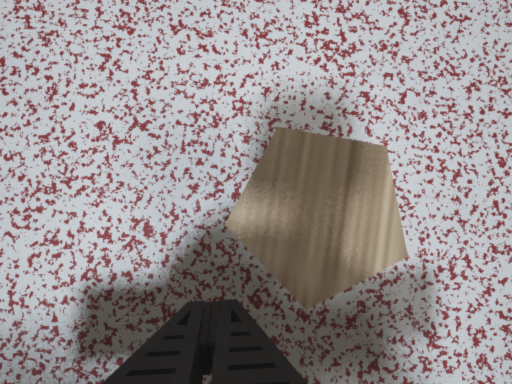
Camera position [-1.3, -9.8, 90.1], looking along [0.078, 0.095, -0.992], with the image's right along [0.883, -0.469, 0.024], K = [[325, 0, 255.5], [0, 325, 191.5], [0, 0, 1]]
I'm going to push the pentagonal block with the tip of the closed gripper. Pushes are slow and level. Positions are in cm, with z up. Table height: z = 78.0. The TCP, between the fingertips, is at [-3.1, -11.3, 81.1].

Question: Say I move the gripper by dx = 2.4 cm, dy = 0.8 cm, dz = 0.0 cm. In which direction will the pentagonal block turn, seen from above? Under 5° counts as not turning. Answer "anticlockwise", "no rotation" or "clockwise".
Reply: no rotation

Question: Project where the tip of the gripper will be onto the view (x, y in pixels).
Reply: [279, 245]
